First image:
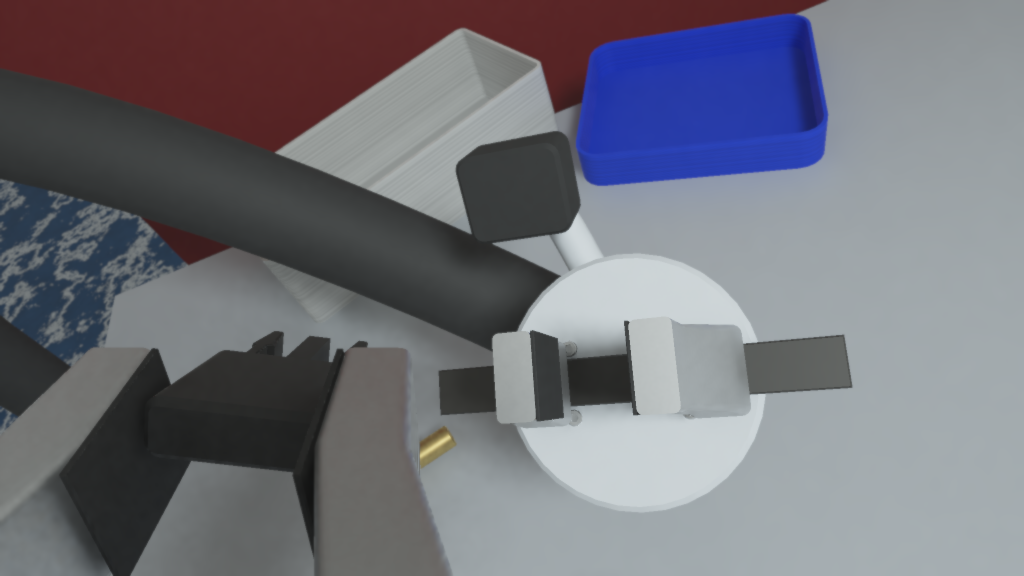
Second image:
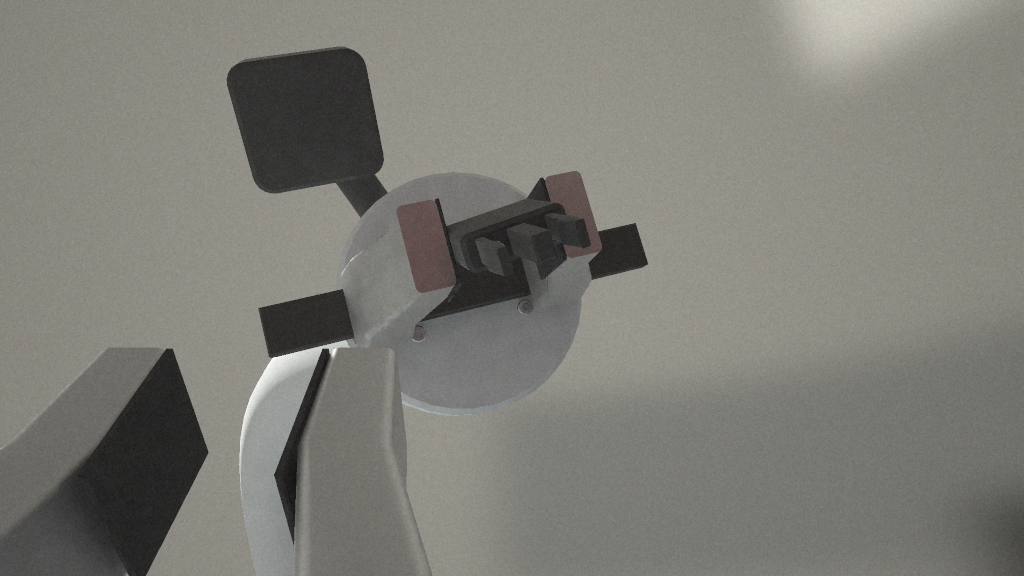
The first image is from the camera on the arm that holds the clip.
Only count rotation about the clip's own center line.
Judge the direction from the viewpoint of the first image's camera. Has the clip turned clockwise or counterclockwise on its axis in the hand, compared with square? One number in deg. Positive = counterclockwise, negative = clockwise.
-7
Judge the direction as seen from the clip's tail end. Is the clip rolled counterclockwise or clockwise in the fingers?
clockwise
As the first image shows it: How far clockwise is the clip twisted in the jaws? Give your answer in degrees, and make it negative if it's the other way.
7
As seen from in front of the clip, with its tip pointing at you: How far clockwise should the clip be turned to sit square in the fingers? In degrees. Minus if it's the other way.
7
